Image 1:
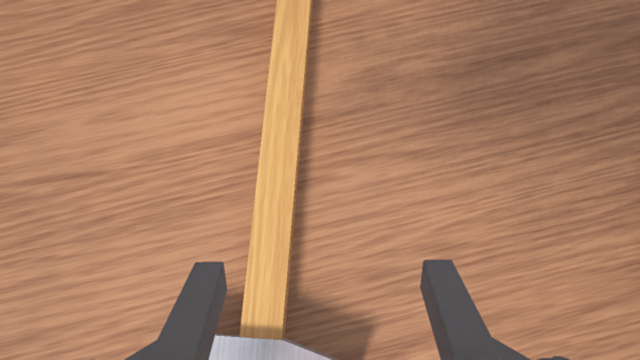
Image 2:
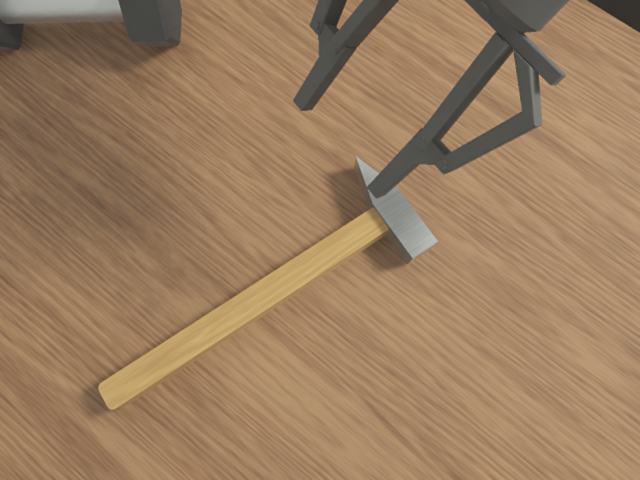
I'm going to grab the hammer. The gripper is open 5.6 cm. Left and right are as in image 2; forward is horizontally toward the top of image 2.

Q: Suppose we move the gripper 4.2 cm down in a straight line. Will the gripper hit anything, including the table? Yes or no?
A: No
